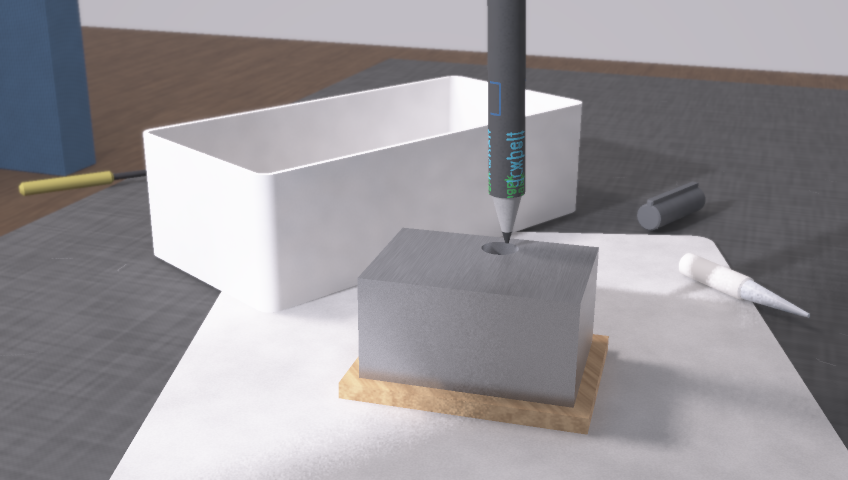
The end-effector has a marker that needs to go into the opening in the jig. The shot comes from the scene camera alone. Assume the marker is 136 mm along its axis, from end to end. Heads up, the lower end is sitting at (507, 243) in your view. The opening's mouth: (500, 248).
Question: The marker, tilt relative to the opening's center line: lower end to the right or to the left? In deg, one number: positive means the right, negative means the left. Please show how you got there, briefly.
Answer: Lower end at (507, 243)
50 mm back along its center line: (506, 128)
If it were straight, that would be at (511, 129)
The difference has a component of 4.5 px to the left
At about 2.44 px/mm, that's 4.5 / 2.44 = 1.8 mm
Its back end leans asin(1.8 / 50) = 2° that way, so its lower end points to the right
=> 2
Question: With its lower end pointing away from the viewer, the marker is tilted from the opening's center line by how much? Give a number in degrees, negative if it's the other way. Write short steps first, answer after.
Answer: If it were straight, the marker would be seen about 70° from end-on
It's seen about 71° from end-on
Its back end leans 71 - 70 = 1° away from the viewer, so its lower end points toward the viewer
=> -1
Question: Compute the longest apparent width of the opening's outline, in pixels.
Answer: 37 px
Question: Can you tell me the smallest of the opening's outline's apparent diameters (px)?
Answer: 13 px
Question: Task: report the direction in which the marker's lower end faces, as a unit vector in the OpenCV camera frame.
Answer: [0.03, 0.94, 0.33]
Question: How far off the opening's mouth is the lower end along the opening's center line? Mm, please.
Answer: 2.1 mm
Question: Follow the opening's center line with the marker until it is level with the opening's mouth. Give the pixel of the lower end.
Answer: (506, 247)
